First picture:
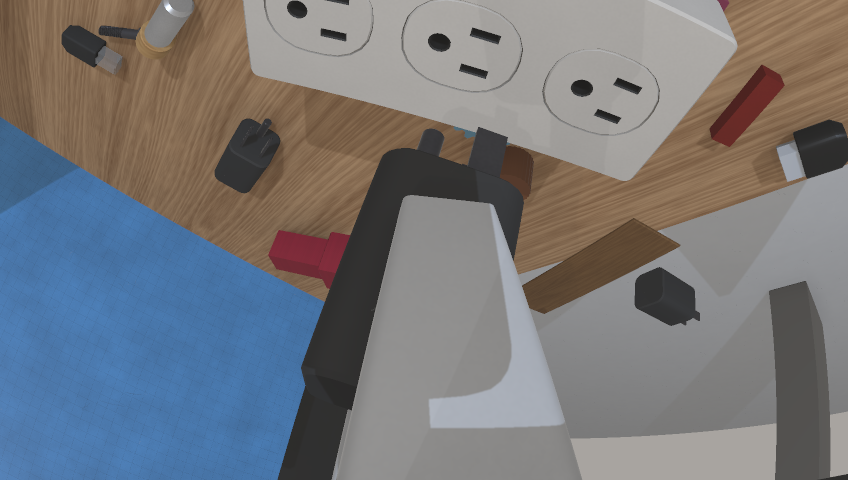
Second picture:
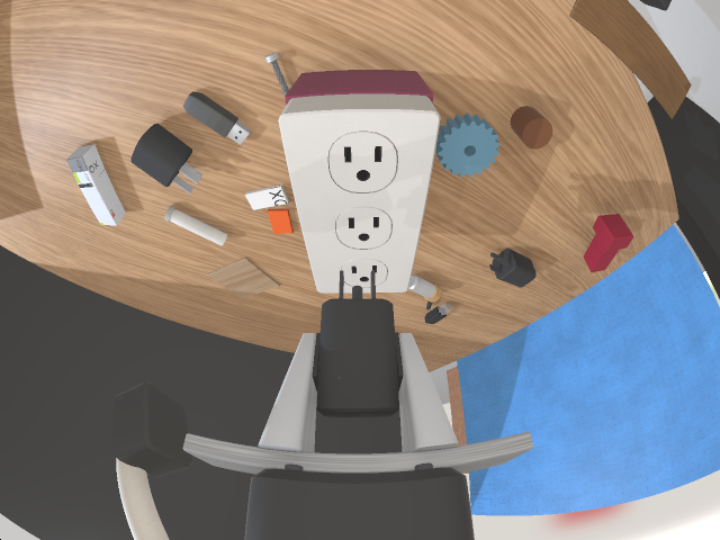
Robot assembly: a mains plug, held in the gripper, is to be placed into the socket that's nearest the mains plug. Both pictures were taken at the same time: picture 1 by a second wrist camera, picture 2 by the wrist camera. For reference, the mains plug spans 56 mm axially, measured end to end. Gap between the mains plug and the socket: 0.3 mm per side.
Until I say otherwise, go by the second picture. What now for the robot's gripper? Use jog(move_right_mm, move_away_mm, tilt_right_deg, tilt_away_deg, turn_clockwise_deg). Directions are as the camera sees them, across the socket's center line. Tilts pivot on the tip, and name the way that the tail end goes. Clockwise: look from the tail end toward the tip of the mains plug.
jog(3.3, 5.5, 0, -2, -2)
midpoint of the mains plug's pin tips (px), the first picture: [460, 143]
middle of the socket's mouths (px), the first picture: [460, 48]
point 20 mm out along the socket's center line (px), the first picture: [446, 97]
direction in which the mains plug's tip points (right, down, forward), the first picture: [0.25, -0.83, 0.49]
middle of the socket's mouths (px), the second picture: [363, 229]
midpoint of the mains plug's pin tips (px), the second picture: [357, 280]
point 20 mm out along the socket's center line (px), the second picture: [364, 259]
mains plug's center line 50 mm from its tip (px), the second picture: [357, 398]
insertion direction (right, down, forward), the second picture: [-0.01, -0.79, 0.61]
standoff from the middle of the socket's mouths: 0.0360 m
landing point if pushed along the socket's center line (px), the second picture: [357, 222]
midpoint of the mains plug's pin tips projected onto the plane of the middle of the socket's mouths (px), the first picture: [483, 45]
